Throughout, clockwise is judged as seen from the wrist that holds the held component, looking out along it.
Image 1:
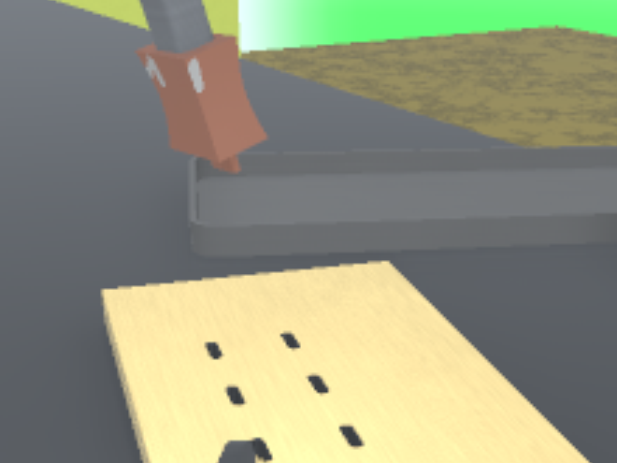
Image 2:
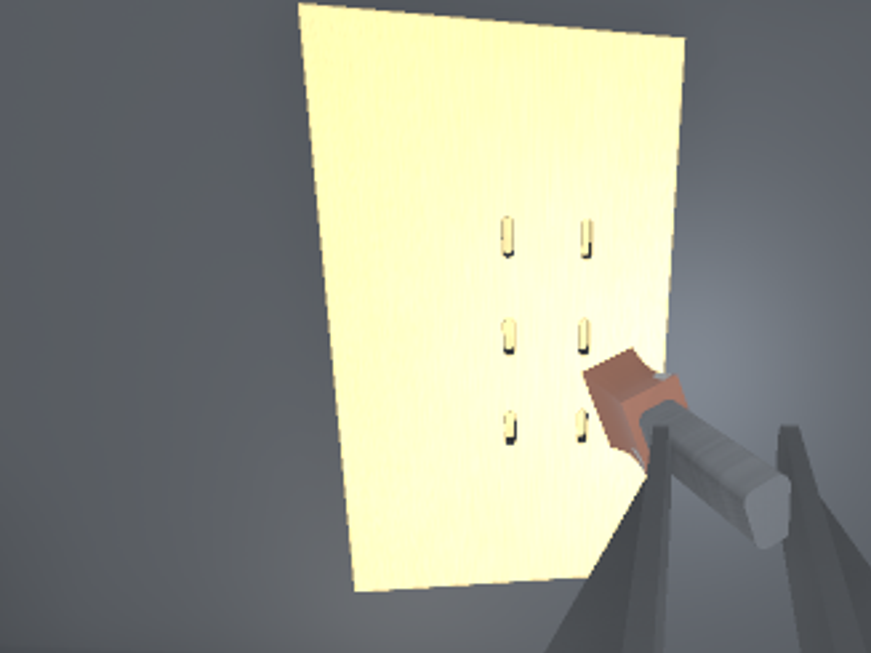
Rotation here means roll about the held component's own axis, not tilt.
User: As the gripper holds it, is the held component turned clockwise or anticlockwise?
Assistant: anticlockwise
